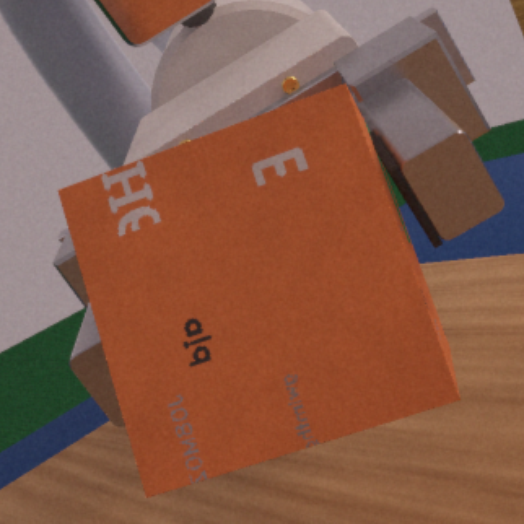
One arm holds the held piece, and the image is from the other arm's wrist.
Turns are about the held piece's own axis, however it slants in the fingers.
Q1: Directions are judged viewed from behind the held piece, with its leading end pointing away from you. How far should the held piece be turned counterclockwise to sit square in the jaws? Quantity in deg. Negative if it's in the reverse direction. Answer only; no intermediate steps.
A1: -11
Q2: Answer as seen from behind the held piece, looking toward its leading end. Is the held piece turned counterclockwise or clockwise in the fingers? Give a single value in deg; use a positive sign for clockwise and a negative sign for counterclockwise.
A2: -11
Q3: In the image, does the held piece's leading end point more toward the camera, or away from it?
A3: Toward
